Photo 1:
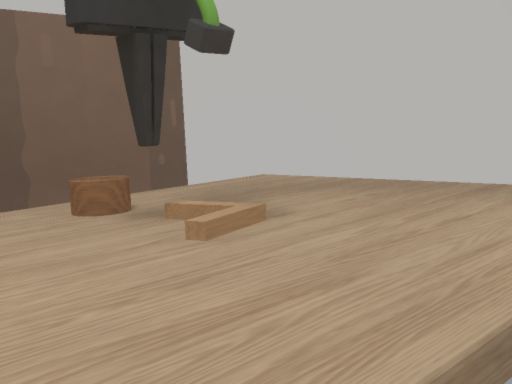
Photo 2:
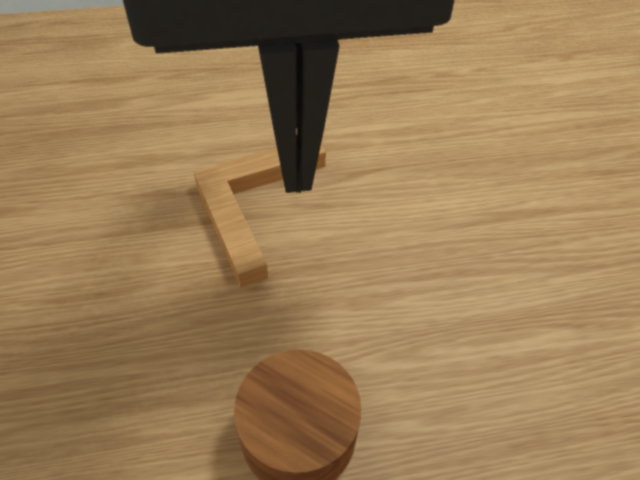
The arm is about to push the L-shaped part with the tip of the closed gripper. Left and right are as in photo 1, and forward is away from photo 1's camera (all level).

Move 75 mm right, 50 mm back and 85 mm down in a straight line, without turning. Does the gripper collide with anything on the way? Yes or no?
Yes
